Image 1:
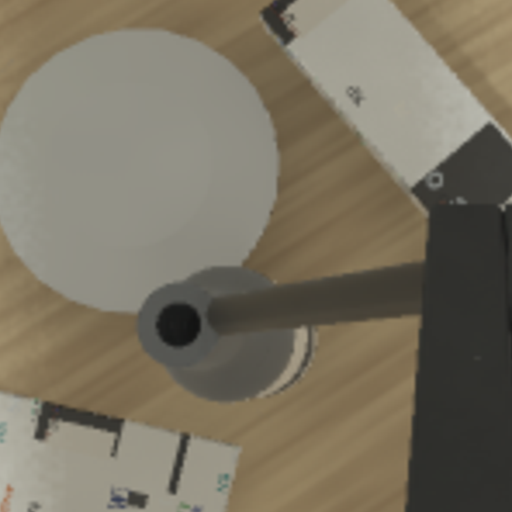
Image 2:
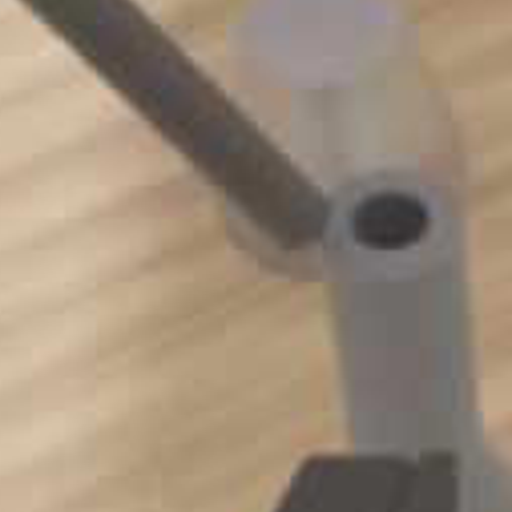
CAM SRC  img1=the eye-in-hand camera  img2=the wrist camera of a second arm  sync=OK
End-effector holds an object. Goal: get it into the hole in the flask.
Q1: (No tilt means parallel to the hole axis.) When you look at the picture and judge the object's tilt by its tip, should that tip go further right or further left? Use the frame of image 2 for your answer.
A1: The tip should go further left.
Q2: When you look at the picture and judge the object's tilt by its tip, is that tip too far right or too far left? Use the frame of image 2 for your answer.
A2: The tip is too far right.
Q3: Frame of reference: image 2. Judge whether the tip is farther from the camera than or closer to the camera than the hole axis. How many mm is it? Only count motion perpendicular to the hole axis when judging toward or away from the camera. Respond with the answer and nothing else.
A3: 0.3 mm closer
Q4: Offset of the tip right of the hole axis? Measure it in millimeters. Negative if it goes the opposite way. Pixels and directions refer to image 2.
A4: -7.7
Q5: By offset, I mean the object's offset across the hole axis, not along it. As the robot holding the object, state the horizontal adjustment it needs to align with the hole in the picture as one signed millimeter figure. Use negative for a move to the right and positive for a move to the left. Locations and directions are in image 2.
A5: -7.7 mm
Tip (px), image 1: (225, 314)
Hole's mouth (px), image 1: (178, 324)
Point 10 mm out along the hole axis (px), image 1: (167, 322)
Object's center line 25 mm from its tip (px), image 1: (289, 306)
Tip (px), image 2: (301, 222)
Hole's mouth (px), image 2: (389, 220)
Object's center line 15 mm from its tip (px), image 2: (198, 120)
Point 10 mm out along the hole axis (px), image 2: (380, 142)
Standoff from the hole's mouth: 1.7 mm
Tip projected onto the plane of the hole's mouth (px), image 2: (303, 234)
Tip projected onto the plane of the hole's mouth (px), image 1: (227, 315)
